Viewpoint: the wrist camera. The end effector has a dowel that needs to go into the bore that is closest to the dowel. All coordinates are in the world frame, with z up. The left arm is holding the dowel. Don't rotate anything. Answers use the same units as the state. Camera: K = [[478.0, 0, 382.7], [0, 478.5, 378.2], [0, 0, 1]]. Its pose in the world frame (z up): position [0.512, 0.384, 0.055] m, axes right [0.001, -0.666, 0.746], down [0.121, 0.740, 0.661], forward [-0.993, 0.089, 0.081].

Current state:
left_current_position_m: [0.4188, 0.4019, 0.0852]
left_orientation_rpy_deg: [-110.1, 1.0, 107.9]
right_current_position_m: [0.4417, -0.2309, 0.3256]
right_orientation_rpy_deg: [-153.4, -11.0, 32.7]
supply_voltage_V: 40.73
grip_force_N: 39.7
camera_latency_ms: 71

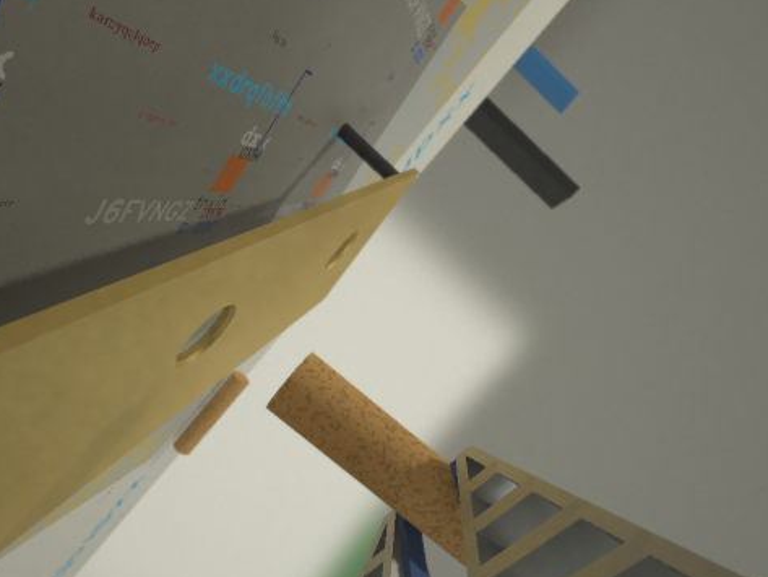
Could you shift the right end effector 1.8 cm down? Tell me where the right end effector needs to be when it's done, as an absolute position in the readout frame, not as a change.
[0.4417, -0.2309, 0.3076]
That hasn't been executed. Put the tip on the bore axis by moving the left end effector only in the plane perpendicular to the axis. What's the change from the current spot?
[-0.0014, 0.0046, 0.0000]
